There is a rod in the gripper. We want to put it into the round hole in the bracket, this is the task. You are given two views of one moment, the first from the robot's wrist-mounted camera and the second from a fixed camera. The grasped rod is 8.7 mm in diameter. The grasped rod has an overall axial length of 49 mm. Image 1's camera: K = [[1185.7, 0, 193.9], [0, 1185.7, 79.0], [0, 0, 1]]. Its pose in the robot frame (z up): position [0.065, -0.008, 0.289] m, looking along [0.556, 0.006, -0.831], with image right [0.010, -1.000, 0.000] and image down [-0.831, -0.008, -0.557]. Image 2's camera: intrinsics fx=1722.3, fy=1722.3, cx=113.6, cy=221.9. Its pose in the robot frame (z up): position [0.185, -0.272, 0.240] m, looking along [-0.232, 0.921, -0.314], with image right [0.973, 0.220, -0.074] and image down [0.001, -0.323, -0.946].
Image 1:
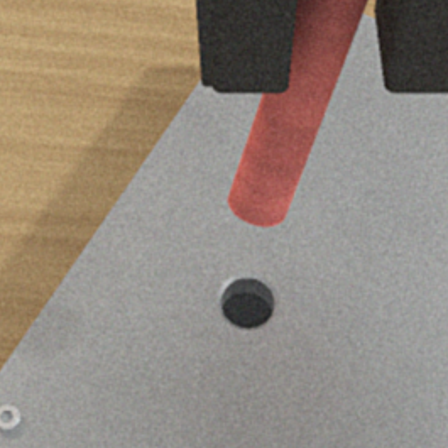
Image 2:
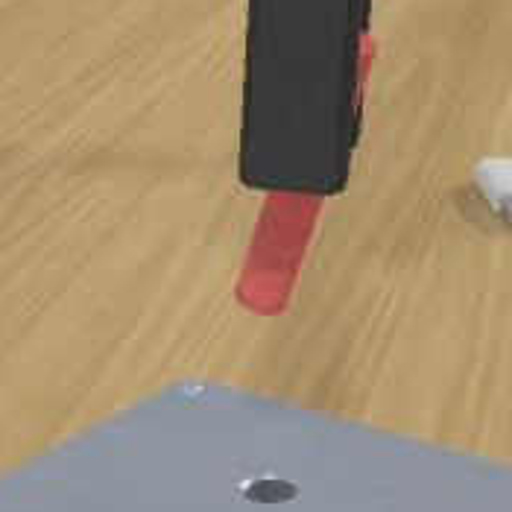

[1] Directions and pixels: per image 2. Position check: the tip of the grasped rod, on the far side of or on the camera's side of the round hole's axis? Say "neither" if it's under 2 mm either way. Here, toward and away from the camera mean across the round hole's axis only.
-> neither
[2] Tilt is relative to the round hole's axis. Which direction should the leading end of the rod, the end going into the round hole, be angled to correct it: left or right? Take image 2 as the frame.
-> right
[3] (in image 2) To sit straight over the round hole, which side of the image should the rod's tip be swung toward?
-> Right
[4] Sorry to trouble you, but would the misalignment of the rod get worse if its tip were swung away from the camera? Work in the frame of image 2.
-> Yes
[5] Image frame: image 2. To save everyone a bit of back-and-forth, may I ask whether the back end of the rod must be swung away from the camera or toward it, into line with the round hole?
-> Away
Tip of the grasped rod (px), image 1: [257, 205]
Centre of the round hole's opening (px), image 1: [247, 301]
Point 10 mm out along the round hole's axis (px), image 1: [250, 276]
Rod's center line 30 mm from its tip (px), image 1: [318, 34]
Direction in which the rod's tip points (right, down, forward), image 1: [-0.23, 0.79, 0.57]
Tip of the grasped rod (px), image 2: [260, 298]
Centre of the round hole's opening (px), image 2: [270, 488]
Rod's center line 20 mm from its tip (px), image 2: [294, 199]
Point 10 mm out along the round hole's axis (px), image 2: [267, 433]
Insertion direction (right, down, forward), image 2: [0.07, 0.95, 0.31]
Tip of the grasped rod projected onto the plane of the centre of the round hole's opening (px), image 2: [270, 488]
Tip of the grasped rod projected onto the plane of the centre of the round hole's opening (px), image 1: [248, 301]
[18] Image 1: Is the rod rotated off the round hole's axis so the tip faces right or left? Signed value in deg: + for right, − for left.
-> -11
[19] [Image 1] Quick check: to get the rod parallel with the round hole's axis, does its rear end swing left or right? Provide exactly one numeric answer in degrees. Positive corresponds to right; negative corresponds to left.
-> -11
